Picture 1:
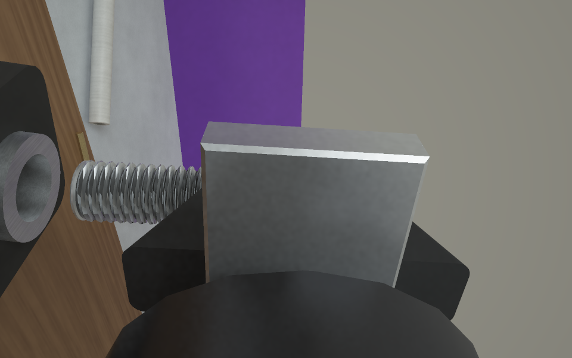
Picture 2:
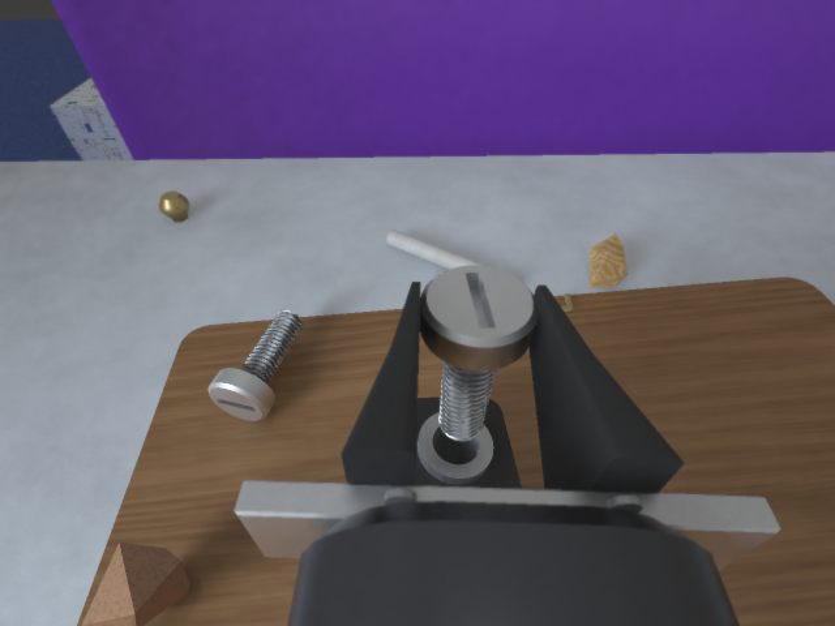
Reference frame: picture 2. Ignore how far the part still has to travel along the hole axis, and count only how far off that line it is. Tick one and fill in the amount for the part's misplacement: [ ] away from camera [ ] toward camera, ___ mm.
Away from camera, 2 mm

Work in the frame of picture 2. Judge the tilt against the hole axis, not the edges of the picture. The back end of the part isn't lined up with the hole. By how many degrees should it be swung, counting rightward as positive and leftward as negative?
+5°

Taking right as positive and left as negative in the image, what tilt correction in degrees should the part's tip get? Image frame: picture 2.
-5°

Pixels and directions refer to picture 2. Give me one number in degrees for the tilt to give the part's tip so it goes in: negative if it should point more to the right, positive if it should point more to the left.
+5°
